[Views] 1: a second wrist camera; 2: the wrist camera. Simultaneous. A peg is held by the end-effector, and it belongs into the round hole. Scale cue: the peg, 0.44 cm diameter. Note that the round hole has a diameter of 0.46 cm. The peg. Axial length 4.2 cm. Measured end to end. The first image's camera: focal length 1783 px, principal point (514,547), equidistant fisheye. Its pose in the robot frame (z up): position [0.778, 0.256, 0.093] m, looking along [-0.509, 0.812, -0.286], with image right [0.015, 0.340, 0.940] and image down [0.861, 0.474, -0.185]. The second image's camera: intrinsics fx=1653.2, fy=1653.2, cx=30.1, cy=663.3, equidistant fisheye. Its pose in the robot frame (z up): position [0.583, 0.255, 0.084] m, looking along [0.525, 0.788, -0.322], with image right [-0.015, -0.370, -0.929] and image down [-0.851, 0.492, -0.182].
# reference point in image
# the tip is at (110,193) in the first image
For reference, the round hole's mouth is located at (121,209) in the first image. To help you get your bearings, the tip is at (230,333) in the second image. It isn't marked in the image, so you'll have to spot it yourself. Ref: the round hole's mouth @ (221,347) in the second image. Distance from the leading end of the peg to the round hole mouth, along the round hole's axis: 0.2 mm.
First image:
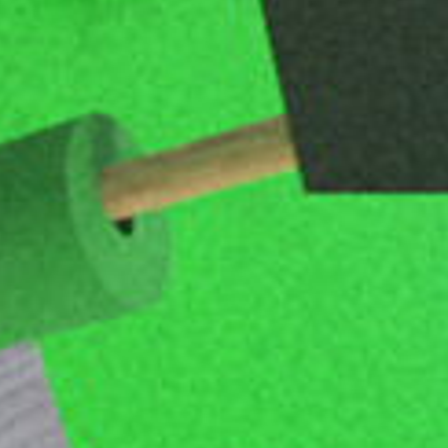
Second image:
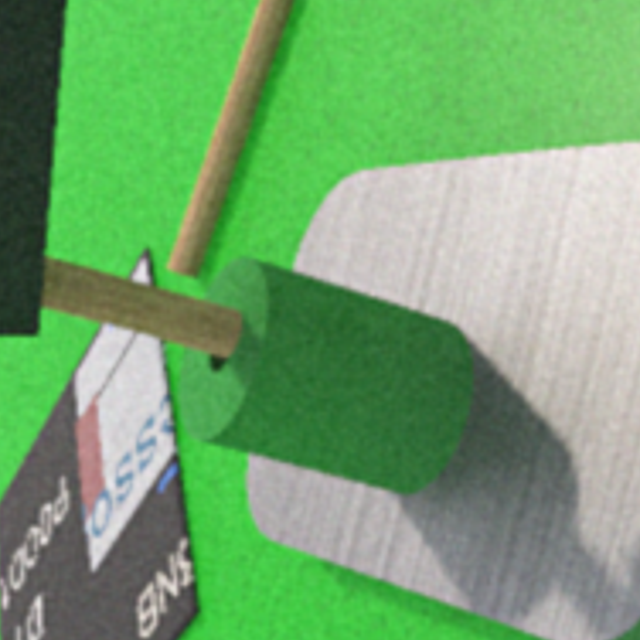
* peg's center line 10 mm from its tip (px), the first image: (218,161)
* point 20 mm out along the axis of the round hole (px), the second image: (8,289)
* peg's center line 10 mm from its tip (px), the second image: (125,303)
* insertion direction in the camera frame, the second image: [0.93, 0.18, 0.32]
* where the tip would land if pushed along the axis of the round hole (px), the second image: (231,333)
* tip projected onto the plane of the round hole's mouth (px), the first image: (108,194)
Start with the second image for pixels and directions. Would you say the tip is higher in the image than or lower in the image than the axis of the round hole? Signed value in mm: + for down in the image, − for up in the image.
-1.4
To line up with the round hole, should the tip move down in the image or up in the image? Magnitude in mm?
down, 1.4 mm
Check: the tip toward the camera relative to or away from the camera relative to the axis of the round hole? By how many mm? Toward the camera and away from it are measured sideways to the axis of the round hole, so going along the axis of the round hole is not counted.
toward, 1.4 mm
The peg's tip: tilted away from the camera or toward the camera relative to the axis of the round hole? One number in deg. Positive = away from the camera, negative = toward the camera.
0
